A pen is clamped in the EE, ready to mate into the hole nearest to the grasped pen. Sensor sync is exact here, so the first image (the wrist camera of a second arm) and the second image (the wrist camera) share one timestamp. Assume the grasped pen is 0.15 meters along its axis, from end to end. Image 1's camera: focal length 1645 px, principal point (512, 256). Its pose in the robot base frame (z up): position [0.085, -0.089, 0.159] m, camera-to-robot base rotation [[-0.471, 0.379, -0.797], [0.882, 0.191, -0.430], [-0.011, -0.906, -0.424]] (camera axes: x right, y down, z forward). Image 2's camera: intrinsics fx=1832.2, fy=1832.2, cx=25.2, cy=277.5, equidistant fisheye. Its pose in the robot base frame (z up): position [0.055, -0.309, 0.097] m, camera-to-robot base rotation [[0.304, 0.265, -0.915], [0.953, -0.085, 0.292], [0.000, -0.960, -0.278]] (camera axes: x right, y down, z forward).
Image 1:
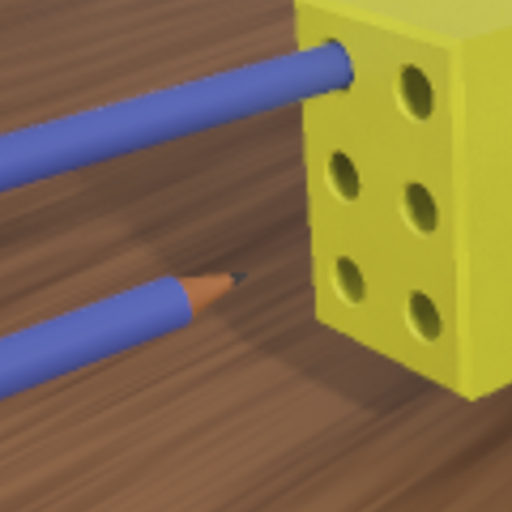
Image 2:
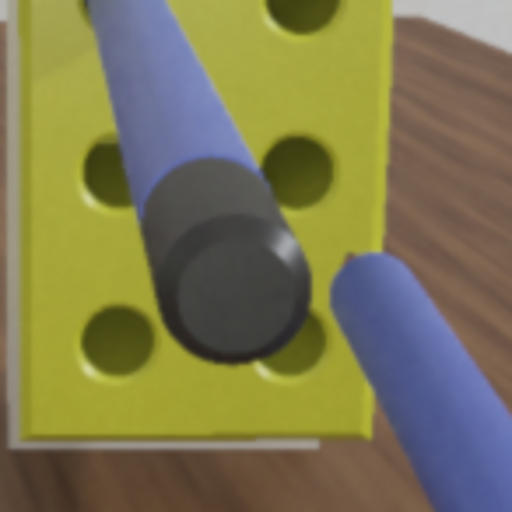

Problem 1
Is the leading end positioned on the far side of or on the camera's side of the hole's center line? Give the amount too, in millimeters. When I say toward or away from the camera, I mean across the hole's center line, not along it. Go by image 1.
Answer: 0.0 mm
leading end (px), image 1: (245, 274)
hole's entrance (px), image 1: (417, 209)
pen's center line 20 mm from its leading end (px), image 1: (131, 318)
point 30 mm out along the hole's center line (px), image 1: (269, 265)
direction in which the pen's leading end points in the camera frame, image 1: [0.72, -0.31, 0.63]
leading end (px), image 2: (348, 256)
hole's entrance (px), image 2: (297, 174)
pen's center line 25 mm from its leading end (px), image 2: (400, 340)
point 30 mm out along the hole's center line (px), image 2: (341, 244)
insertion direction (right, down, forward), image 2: [0.00, -0.28, 0.96]
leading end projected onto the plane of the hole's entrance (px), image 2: (297, 174)
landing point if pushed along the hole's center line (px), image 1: (417, 209)
